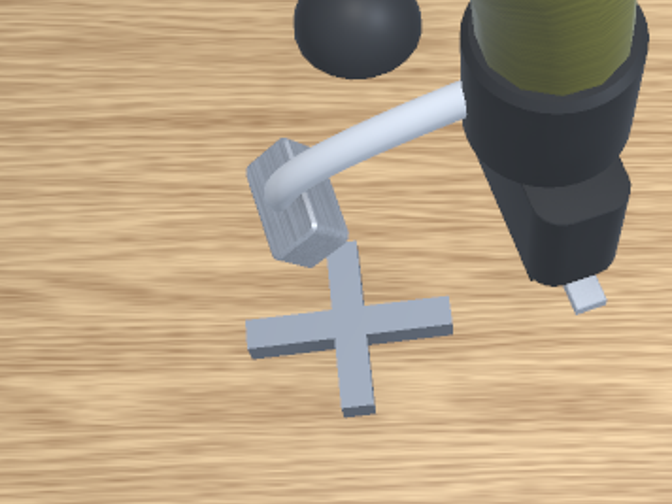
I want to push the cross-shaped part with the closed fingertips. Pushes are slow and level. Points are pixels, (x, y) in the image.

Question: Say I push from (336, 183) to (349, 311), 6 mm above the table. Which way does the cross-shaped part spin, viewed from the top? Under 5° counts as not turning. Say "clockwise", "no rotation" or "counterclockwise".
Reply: no rotation
